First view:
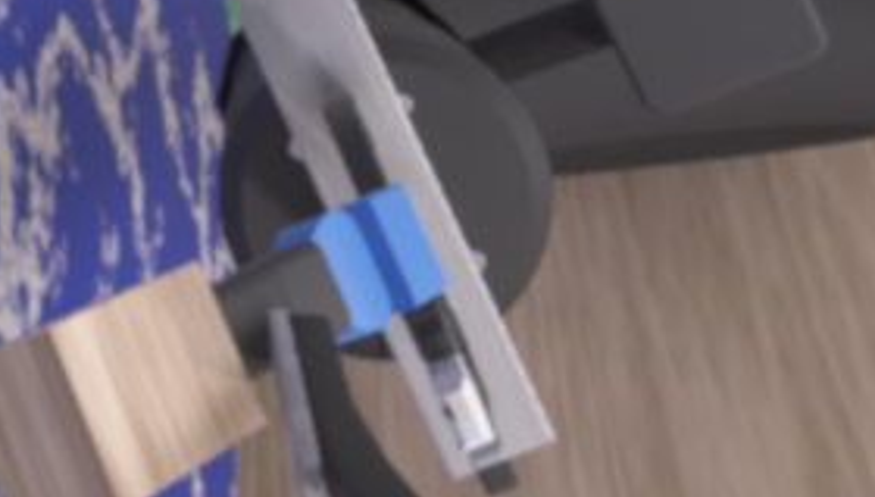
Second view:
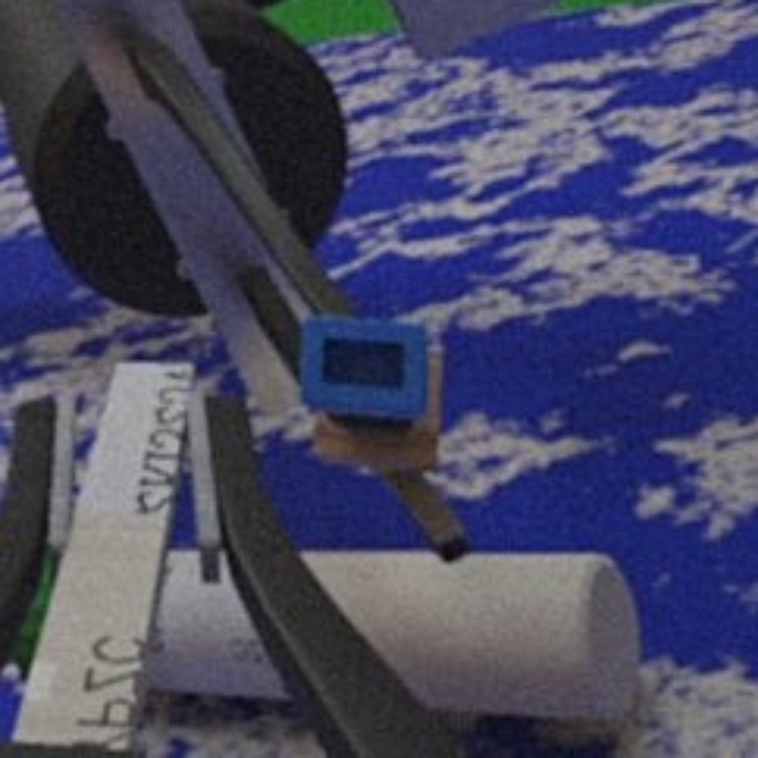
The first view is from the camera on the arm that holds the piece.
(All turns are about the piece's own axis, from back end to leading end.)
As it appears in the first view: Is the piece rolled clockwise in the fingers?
no
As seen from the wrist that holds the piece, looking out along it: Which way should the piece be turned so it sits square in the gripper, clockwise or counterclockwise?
clockwise
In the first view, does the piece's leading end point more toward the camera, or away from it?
away
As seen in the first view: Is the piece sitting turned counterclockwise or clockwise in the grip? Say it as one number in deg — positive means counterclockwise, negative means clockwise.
28
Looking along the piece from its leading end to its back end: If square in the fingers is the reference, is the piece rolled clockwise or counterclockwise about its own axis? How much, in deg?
clockwise, 28°
